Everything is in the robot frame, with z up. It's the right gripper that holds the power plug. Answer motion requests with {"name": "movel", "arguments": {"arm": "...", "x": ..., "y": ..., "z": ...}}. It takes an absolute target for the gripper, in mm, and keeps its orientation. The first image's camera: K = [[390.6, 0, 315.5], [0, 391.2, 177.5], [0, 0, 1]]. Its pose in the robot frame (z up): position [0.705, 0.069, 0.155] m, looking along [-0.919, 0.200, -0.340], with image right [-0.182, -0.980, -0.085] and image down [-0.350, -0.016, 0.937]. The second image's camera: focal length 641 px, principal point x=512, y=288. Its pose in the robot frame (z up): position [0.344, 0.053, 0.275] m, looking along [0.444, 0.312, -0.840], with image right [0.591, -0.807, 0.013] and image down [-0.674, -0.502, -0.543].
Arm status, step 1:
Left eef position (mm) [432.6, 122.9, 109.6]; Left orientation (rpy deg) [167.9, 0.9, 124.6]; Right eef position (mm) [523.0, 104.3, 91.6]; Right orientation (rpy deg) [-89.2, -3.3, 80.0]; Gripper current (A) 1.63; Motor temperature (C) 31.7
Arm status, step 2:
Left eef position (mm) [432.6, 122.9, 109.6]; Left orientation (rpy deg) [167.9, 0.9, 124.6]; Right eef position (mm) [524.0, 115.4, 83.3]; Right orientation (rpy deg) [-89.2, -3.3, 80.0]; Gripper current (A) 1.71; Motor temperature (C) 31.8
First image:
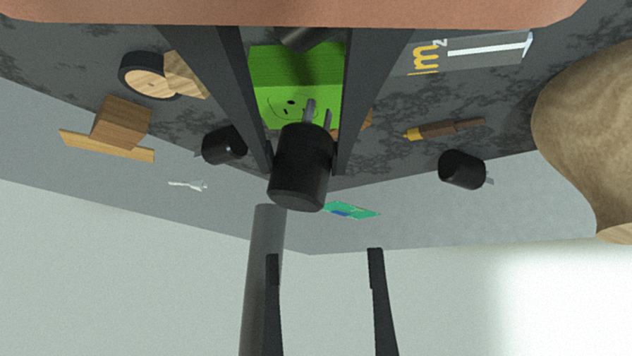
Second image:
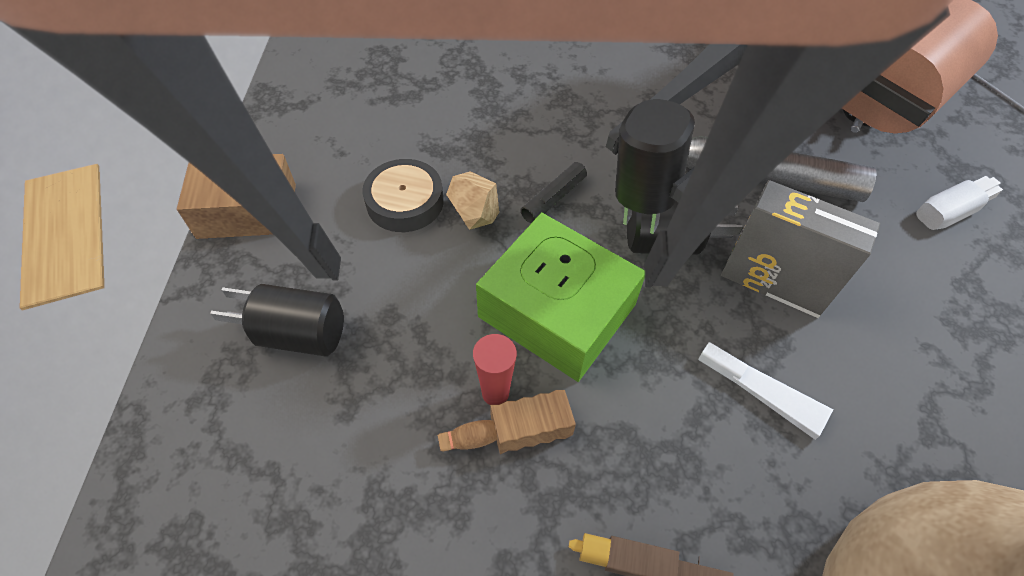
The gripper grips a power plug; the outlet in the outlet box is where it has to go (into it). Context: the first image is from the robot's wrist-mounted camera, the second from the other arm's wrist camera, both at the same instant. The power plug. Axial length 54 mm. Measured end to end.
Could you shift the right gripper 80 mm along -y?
{"name": "movel", "arguments": {"arm": "right", "x": 524.0, "y": 35.4, "z": 83.3}}
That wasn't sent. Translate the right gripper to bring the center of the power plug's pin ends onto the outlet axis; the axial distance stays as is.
{"name": "movel", "arguments": {"arm": "right", "x": 489.9, "y": 137.9, "z": 83.3}}
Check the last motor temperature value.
31.8 C
